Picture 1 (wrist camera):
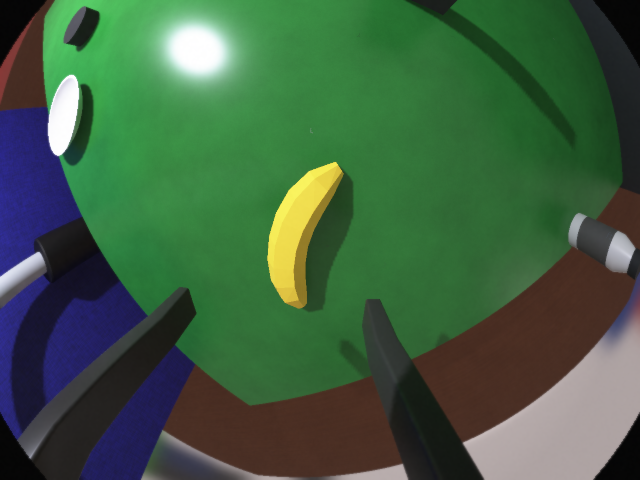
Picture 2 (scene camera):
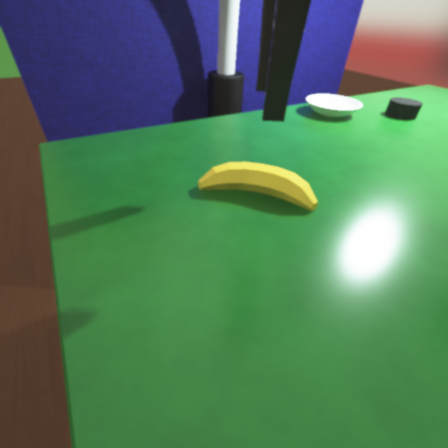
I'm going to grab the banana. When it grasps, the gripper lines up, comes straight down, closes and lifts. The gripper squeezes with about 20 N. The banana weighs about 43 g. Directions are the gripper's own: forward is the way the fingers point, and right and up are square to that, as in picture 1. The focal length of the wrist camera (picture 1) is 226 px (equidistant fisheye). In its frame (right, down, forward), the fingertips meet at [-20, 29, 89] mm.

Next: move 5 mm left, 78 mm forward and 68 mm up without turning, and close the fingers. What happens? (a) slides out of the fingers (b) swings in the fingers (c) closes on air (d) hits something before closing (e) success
c

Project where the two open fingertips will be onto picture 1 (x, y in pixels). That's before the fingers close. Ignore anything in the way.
[232, 146] and [344, 143]

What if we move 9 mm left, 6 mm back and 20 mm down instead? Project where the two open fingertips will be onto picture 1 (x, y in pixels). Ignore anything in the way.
[184, 338] and [339, 356]

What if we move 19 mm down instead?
[203, 331] and [358, 344]
